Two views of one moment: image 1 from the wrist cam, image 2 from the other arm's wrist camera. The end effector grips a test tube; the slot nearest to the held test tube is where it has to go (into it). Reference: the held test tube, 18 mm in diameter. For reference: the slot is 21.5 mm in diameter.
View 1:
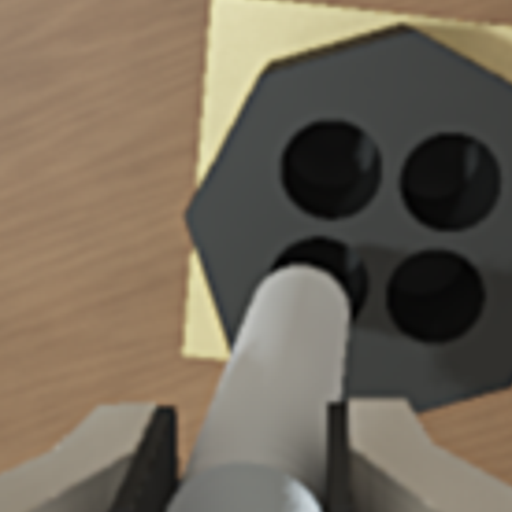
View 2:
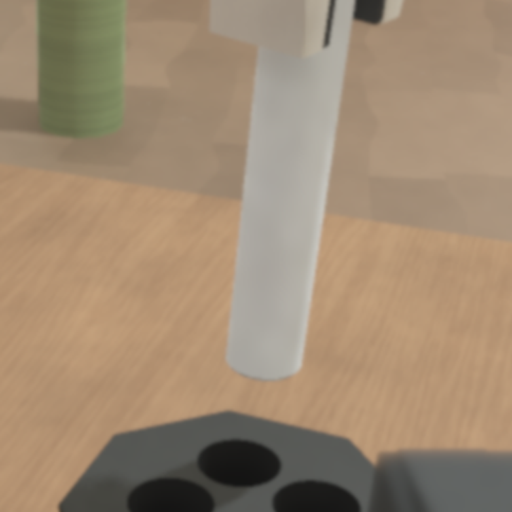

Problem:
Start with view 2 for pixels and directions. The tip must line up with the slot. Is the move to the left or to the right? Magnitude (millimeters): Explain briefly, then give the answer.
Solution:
Tip at (263, 364), slot at (239, 462)
Gap along the axis ≈ 28.2 mm
Pushed straight in, it lands at (253, 460)
Its miss has a component of 14.4 px to the right
Scale that way ≈ 3.96 px/mm
Offset = 14.4 / 3.96 = 3.6 mm
=> 3.6 mm left
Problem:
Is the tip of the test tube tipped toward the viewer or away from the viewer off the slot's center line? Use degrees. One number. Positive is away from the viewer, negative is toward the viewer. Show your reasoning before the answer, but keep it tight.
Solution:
Tip at (263, 364)
50 mm back along its center line: (288, 159)
If it were straight, that would be at (282, 161)
The difference has a component of 3.1 px away from the viewer
At about 1.73 px/mm, that's 3.1 / 1.73 = 1.8 mm
Its back end leans asin(1.8 / 50) = 2° that way, so its tip points toward the viewer
=> -2
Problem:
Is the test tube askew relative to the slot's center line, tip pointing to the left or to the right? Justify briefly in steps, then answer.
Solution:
Tip at (263, 364)
50 mm back along its center line: (288, 159)
If it were straight, that would be at (282, 161)
The difference has a component of 6.3 px to the right
At about 4.69 px/mm, that's 6.3 / 4.69 = 1.3 mm
Its back end leans asin(1.3 / 50) = 1° that way, so its tip points to the left
=> left
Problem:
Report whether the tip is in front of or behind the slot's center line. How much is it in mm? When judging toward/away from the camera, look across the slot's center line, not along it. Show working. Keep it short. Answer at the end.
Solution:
View 2: tip at (263, 364), slot at (239, 462)
View 1: tip at (300, 311), slot at (318, 285)
Let g be the gap along the axis, d the offset away from view 2's camera, and s the offset to the right in view 2
s ≈ 3.6 mm
In view 2 it looks 24.0 mm out along the axis: 0.82 g + 0.57 d = 24.0
In view 1 it looks -3.2 mm across the axis (right is positive): -0.82 d - 0.57 s = -3.2
Solving: g = 28.3 mm, d = 1.4 mm
=> 1.4 mm behind
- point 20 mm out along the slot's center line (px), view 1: (317, 311)
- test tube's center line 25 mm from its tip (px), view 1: (290, 353)
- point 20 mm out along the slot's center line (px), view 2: (244, 395)
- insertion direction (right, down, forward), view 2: [0.00, 0.79, 0.61]
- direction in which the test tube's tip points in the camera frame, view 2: [-0.03, 0.81, 0.59]
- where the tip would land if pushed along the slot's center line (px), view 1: (304, 274)
